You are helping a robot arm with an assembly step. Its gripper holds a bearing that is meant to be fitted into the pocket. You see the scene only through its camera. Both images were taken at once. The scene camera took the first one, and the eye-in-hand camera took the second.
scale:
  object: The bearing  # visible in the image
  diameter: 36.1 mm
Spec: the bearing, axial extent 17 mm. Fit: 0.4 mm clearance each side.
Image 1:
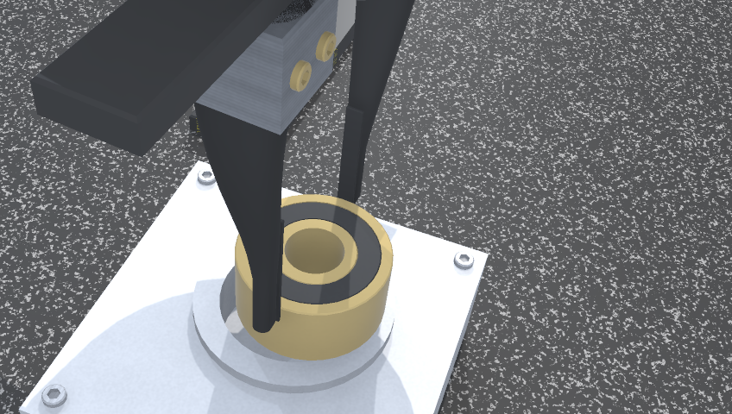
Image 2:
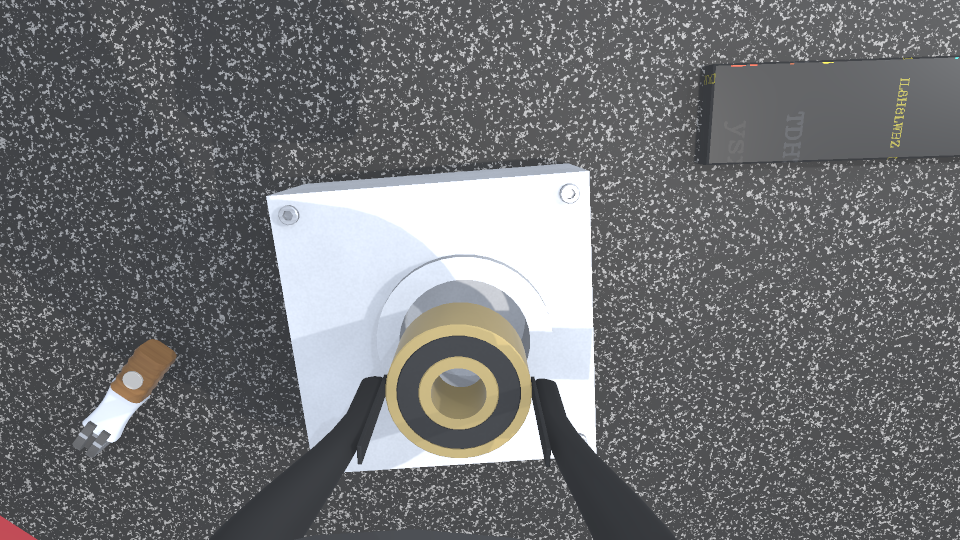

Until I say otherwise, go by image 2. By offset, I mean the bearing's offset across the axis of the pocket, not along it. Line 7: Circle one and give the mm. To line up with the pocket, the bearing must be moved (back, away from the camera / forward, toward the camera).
Forward, toward the camera, 4.6 mm

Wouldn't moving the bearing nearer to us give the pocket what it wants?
Yes

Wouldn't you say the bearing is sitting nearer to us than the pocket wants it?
No

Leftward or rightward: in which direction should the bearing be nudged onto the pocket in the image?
Rightward

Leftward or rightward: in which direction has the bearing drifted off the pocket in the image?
Leftward

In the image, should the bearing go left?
No
